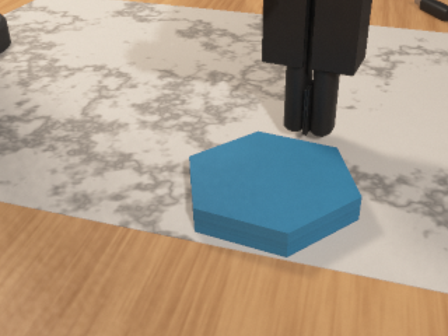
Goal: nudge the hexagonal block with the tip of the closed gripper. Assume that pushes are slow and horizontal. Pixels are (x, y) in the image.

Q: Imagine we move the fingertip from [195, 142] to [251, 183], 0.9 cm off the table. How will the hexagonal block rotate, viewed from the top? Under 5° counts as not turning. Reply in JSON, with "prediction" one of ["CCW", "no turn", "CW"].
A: {"prediction": "CCW"}
